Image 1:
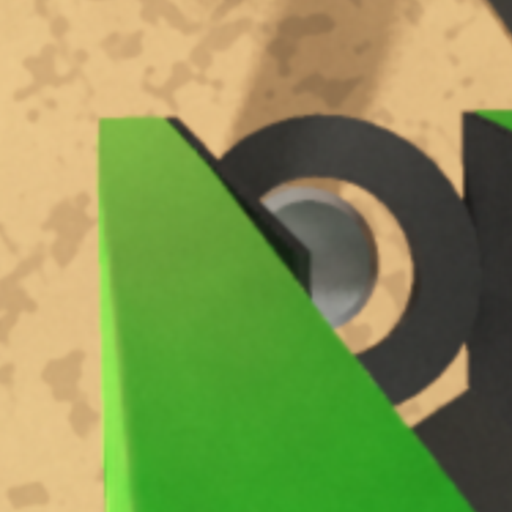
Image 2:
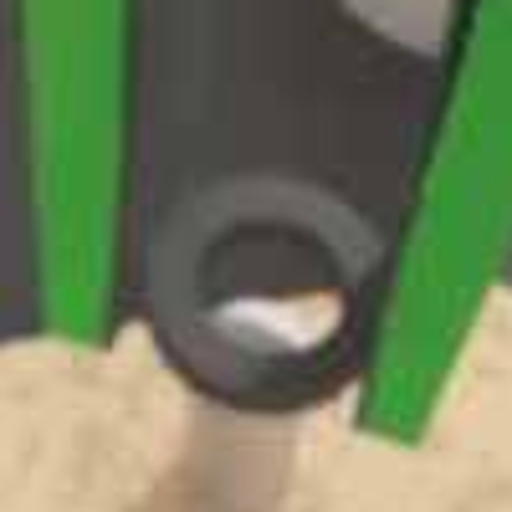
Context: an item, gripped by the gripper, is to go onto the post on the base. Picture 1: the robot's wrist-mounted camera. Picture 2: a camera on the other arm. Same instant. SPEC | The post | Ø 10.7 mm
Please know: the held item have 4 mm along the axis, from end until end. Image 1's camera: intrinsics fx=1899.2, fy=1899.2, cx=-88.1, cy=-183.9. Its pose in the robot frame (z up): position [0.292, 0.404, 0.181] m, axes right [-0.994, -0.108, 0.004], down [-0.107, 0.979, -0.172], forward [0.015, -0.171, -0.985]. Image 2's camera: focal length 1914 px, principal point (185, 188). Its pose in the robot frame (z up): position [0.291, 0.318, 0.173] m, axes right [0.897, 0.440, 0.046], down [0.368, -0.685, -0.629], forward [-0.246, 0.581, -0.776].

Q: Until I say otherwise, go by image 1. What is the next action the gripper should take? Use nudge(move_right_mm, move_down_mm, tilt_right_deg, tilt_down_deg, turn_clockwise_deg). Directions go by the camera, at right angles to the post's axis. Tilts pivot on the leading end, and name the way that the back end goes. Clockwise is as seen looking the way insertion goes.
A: nudge(0.4, -0.1, 5, 7, 0)
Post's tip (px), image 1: (310, 260)
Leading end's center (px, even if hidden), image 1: (322, 266)
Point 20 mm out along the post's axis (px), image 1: (376, 279)
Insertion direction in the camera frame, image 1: [0.00, 0.17, 0.99]
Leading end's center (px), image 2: (264, 307)
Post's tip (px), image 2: (254, 344)
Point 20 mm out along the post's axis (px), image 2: (273, 202)
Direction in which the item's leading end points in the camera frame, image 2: [-0.08, 0.51, 0.86]
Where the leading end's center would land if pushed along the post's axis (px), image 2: (259, 345)
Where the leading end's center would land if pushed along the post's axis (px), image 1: (305, 261)
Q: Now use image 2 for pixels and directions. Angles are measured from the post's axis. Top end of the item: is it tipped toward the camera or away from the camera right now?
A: toward
